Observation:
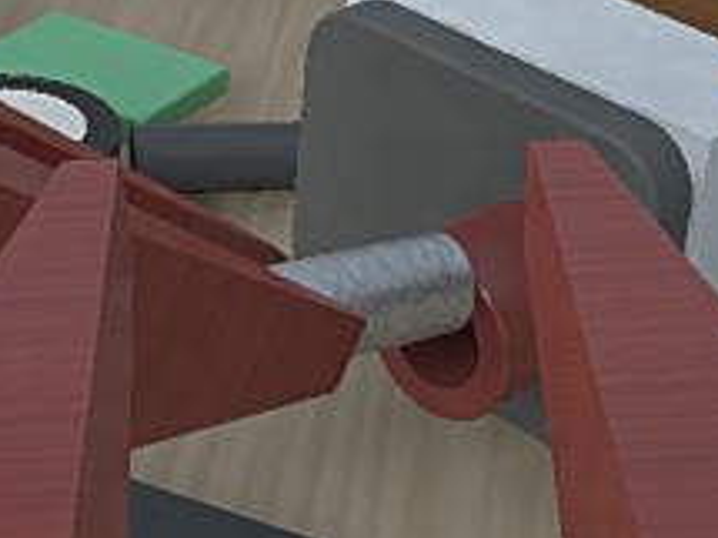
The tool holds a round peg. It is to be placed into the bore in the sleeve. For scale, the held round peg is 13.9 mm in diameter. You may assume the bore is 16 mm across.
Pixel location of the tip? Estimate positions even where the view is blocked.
[440, 282]

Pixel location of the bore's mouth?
[434, 336]

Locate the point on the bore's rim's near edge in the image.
[469, 318]

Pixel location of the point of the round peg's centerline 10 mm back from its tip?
[383, 295]

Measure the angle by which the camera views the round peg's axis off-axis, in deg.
50.7

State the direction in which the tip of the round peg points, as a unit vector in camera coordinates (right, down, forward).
[0.75, -0.17, 0.64]

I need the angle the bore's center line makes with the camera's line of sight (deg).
48.2

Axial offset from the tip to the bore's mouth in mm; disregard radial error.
1.9 mm

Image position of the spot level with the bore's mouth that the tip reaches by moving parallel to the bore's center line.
[449, 277]

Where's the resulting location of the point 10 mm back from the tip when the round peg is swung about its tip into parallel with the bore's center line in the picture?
[390, 307]

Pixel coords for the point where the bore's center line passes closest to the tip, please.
[425, 341]

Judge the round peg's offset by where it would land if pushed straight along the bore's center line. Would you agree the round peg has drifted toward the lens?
Yes

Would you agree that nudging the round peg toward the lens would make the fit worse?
Yes

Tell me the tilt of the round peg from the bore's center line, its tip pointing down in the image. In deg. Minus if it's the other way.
+10.6

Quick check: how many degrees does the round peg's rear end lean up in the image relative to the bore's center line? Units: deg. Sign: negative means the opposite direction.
+10.6
